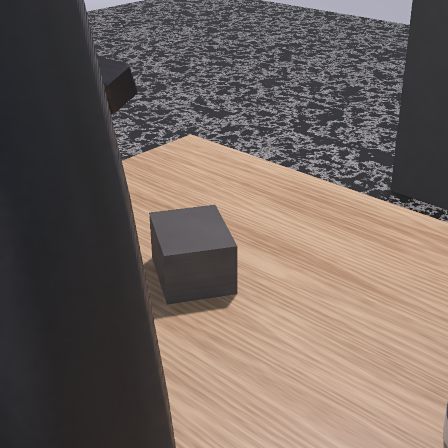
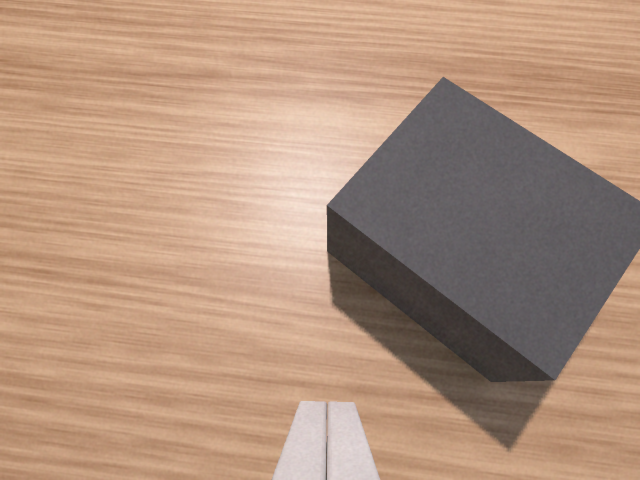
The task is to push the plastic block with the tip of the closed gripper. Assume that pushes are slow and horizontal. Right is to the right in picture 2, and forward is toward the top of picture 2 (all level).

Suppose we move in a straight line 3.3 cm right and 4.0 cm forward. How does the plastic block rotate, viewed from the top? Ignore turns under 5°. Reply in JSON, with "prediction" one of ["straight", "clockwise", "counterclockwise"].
{"prediction": "straight"}

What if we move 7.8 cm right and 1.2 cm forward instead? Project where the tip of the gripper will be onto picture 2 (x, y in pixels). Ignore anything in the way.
[607, 369]
